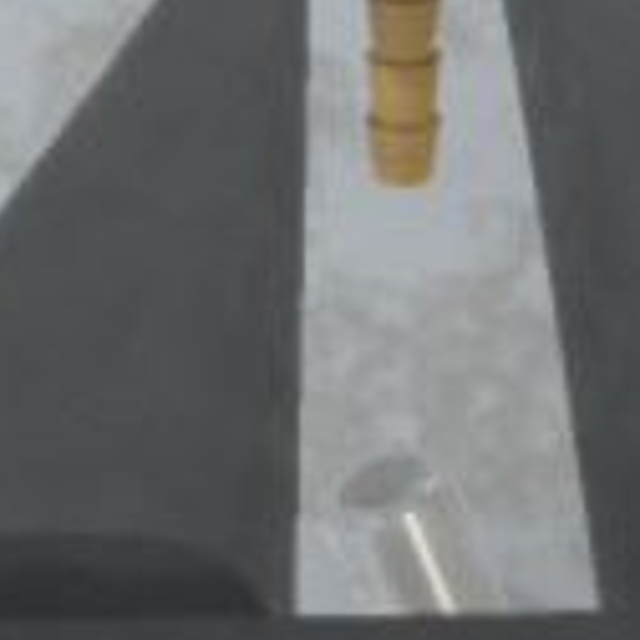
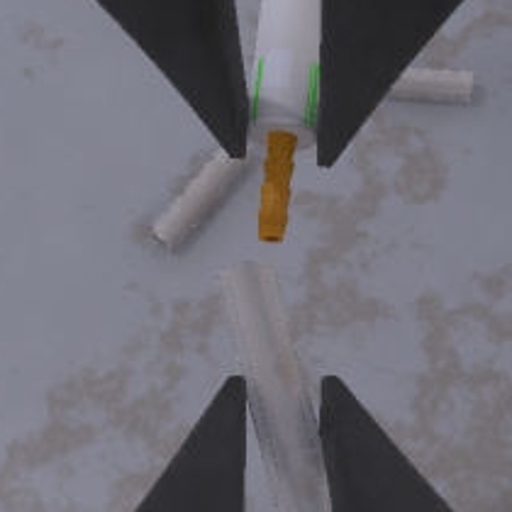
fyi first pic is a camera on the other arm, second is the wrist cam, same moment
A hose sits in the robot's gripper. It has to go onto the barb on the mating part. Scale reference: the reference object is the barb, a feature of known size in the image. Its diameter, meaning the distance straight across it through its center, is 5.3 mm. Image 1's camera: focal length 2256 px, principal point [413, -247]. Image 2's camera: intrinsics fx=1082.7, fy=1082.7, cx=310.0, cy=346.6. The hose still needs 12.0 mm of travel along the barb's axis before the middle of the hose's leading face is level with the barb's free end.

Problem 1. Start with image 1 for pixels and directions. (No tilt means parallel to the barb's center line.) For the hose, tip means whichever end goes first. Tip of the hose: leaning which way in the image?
Left
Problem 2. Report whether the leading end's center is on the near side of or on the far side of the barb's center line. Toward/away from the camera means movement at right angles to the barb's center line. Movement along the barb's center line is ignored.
near side
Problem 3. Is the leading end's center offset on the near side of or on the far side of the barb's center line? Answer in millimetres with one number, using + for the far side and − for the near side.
-19.6
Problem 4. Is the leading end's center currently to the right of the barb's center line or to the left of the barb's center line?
left
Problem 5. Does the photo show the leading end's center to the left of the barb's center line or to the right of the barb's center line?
left
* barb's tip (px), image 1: [403, 175]
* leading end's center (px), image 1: [380, 481]
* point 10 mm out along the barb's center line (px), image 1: [403, 307]
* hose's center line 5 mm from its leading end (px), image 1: [408, 548]
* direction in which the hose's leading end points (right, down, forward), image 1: [-0.35, -0.91, -0.22]
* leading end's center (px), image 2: [244, 270]
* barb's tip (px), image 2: [270, 238]
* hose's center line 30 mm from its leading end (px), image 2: [297, 468]
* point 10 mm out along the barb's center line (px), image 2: [263, 296]
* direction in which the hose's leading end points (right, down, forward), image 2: [-0.26, -0.94, 0.23]
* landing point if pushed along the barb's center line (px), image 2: [254, 194]
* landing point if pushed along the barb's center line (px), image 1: [380, 306]
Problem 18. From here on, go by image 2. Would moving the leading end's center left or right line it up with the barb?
right
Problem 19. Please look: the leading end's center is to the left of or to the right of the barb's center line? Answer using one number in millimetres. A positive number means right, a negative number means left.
-3.4
